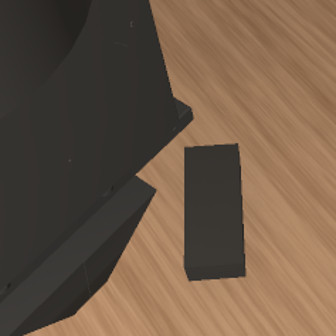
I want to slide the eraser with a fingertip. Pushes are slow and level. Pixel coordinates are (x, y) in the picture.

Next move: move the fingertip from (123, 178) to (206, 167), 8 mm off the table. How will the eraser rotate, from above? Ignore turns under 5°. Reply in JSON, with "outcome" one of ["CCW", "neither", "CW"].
{"outcome": "CW"}
